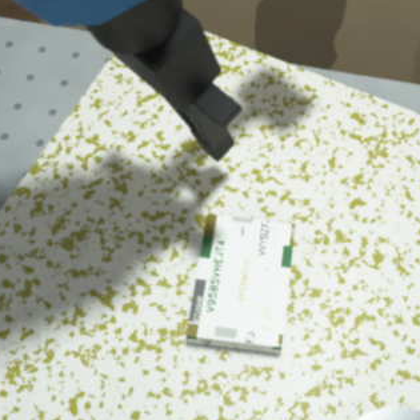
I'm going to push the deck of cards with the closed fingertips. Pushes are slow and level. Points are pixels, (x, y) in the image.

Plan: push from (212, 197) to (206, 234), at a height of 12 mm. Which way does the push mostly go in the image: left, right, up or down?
down

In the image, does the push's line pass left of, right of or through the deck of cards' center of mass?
Left of it

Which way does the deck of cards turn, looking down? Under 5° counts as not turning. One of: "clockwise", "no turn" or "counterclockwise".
counterclockwise
